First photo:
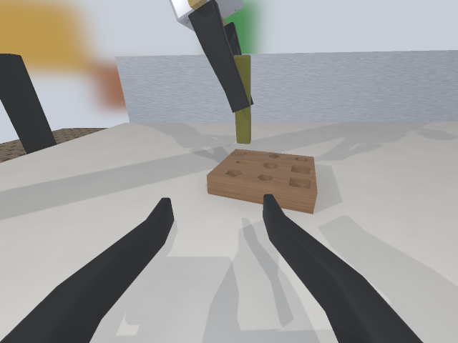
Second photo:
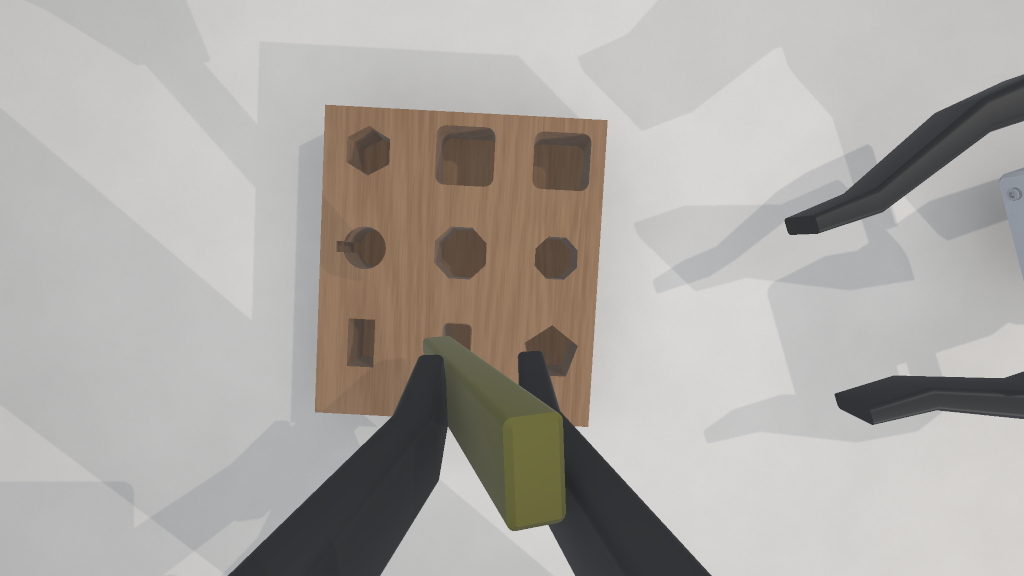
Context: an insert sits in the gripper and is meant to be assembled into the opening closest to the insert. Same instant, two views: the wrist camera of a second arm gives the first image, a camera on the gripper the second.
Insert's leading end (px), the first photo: (243, 142)
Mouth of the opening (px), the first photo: (243, 162)
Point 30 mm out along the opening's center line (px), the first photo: (243, 140)
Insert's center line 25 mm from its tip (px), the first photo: (243, 124)
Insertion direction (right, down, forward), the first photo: [0.01, 0.91, 0.42]
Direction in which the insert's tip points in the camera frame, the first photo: [0.08, 0.75, 0.66]
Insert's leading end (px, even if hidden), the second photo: (438, 362)
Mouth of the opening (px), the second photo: (455, 348)
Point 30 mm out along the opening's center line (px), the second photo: (445, 363)
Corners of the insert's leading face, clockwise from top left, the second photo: (425, 340), (448, 339), (450, 384), (428, 386)
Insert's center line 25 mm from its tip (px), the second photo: (451, 377)
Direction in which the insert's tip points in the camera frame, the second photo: [-0.29, -0.03, 0.96]
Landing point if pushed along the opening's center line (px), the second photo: (448, 348)
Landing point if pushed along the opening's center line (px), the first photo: (243, 161)

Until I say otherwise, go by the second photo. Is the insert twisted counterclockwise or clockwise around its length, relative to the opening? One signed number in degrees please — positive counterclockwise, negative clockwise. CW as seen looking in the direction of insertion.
5

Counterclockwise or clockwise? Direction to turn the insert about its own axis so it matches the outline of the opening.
Clockwise

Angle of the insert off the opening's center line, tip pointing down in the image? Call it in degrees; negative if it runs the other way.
1

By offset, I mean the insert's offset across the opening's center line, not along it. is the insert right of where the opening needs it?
no

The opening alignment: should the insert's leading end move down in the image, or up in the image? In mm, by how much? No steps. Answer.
0.2 mm up

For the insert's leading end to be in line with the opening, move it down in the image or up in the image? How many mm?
0.2 mm up

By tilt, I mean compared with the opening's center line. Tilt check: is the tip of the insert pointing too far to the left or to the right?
left

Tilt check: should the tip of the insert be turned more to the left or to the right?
right

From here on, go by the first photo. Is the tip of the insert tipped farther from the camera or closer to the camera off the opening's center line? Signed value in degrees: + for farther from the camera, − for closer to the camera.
17

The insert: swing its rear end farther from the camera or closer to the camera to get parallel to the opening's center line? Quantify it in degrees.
17° farther

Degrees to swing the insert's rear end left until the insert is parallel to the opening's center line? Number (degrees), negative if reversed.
-3

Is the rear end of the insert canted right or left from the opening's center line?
Left
